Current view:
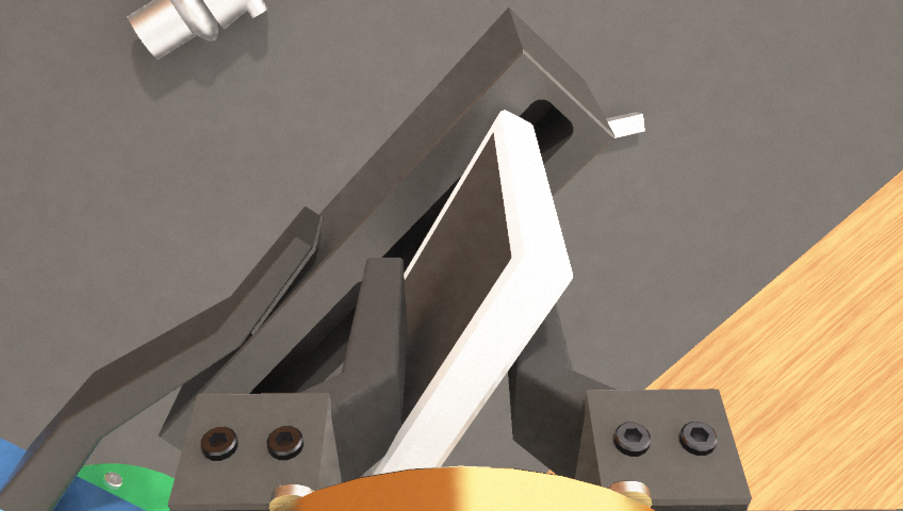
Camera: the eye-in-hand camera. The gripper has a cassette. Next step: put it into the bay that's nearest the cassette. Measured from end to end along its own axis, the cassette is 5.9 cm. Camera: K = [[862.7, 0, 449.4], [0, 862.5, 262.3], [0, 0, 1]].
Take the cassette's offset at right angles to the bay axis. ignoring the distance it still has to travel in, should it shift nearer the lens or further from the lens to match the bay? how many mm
nearer the lens, 2.2 mm
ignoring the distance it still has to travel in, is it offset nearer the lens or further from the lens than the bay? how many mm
further from the lens, 2.2 mm
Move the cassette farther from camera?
No
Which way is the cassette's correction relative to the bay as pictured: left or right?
Right
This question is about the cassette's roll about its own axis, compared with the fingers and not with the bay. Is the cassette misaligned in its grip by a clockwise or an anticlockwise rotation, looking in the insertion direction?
Clockwise
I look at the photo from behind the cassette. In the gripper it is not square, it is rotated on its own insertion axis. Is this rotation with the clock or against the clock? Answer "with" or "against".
with
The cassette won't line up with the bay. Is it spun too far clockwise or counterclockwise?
It's spun 13.7° too far counterclockwise.
